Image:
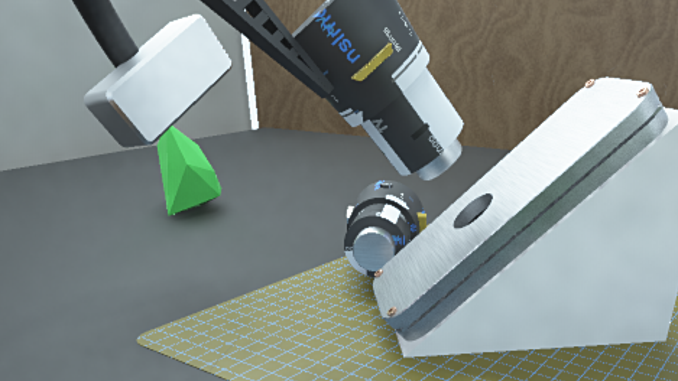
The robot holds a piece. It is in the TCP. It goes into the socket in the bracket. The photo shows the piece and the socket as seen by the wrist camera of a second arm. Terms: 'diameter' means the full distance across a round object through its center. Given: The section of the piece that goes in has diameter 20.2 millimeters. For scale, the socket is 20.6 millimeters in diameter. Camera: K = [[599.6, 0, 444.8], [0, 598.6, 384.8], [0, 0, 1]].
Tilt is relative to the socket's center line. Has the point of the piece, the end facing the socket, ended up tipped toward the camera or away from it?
Away from it
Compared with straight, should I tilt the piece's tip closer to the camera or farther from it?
Closer to the camera.
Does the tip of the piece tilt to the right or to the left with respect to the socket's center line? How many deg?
2 deg left
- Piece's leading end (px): (441, 163)
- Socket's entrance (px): (472, 211)
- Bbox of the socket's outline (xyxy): [453, 193, 492, 228]
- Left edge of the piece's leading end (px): (423, 179)
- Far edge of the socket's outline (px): (467, 204)
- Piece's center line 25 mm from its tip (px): (402, 109)
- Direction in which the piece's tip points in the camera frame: [0.59, 0.60, 0.54]
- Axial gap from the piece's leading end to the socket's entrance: 24 mm
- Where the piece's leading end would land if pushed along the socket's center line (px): (478, 209)
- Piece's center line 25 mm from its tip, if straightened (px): (400, 110)
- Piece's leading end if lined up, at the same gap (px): (436, 165)
